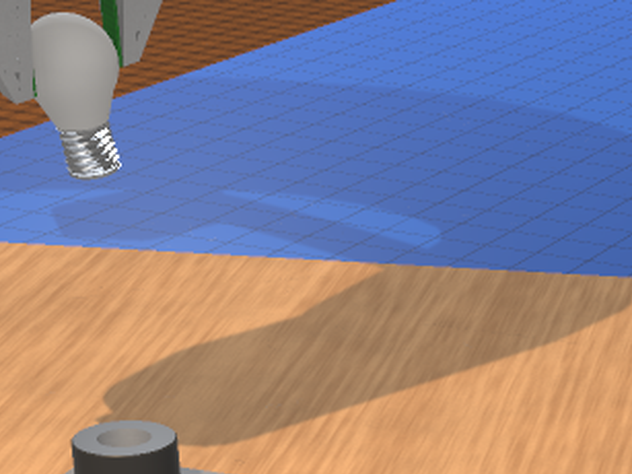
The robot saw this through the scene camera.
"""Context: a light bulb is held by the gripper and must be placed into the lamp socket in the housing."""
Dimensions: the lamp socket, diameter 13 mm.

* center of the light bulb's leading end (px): (94, 170)
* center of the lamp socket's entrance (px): (124, 437)
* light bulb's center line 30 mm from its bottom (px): (63, 44)
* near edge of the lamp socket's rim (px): (125, 447)
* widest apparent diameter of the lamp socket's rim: 55 px
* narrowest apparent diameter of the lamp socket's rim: 19 px
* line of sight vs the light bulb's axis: 70°
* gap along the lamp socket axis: 65.8 mm
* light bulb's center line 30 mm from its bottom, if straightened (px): (81, 40)
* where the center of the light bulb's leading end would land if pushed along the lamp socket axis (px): (121, 437)
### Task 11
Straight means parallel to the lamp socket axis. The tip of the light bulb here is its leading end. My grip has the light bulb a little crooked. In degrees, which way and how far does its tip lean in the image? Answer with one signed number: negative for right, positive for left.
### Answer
-8°
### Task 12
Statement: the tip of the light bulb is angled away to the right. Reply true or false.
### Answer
true
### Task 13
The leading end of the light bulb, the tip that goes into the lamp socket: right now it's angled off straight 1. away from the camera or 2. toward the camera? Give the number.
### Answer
1
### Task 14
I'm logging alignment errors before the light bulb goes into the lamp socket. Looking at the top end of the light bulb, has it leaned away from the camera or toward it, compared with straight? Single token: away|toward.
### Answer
toward
